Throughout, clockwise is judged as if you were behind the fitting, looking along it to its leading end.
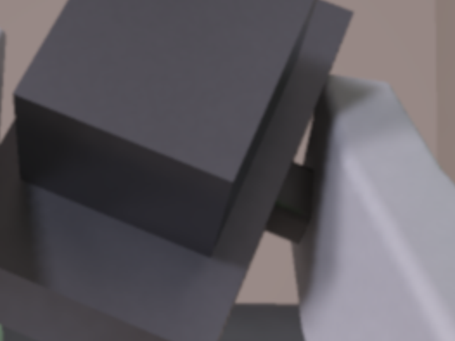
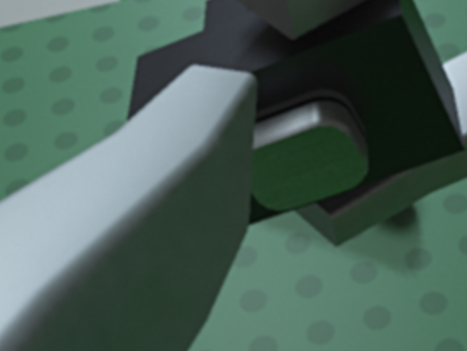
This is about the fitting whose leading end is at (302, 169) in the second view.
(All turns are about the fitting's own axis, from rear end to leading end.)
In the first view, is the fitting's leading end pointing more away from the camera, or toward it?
Away

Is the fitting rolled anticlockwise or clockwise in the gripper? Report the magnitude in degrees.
Clockwise, 16.1 deg

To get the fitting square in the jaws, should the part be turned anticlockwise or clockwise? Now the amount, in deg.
Anticlockwise, 16.1 deg
